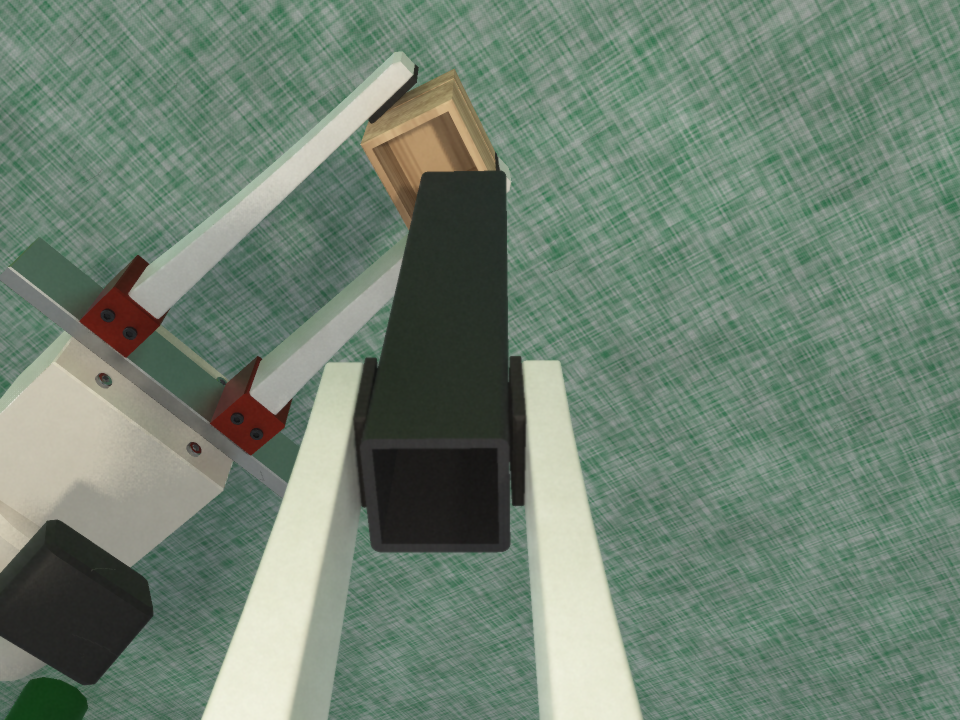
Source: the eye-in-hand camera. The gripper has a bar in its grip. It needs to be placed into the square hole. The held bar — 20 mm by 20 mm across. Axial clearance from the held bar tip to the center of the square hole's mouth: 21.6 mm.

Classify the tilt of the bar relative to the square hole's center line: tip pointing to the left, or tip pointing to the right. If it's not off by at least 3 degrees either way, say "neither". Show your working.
Tip at (464, 211)
50 mm back along its center line: (455, 307)
If it were straight, that would be at (462, 307)
The difference has a component of 7.0 px to the left
At about 5.2 px/mm, that's 7.0 / 5.2 = 1.3 mm
Its tail end leans asin(1.3 / 50) = 1° that way, so its tip points to the right
=> neither

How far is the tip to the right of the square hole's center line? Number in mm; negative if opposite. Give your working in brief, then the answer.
Tip at (464, 211), square hole at (429, 167)
Gap along the axis ≈ 21.6 mm
Pushed straight in, it lands at (465, 180)
Its miss has a component of 36.8 px to the right
Scale that way ≈ 3.87 px/mm
Offset = 36.8 / 3.87 = 9.5 mm
=> 9.5

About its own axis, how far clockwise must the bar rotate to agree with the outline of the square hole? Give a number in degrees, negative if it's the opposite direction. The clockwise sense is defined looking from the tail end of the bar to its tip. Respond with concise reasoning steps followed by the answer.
Across its tip, its midline runs from (423, 212) to (506, 210)
Matched to the square hole, that would run from (427, 228) to (502, 194)
So it's rolled about 25° clockwise
=> -25

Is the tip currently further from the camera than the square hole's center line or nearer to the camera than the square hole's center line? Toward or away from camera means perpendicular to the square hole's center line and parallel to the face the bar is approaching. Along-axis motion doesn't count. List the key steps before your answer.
Tip at (464, 211), square hole at (429, 167)
Gap along the axis ≈ 21.6 mm
Pushed straight in, it lands at (465, 180)
Its miss has a component of 10.0 px further from the camera
Scale that way ≈ 3.72 px/mm
Offset = 10.0 / 3.72 = 2.7 mm
=> further
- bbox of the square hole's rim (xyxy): [371, 111, 486, 220]
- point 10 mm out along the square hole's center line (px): (427, 180)
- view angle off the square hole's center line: 19 degrees
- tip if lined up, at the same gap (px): (425, 197)
